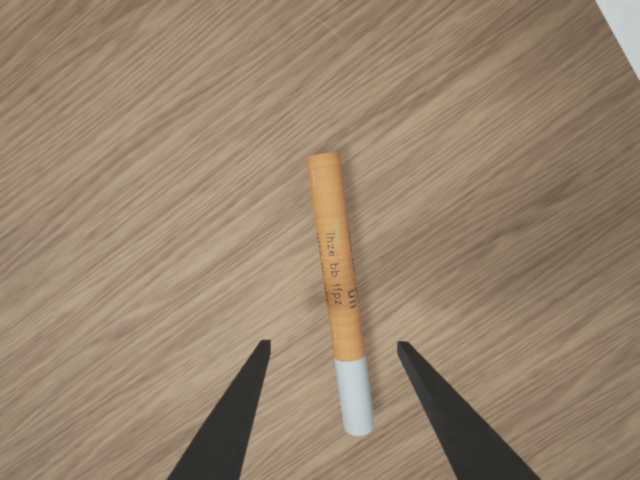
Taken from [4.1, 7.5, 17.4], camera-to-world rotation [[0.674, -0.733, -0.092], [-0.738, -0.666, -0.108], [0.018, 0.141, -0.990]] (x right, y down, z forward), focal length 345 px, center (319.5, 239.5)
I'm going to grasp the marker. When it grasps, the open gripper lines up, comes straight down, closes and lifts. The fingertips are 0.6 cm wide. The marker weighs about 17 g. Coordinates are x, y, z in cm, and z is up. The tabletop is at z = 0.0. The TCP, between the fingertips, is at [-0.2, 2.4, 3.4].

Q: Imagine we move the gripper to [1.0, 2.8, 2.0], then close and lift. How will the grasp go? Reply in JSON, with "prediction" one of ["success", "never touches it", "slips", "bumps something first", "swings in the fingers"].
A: {"prediction": "never touches it"}
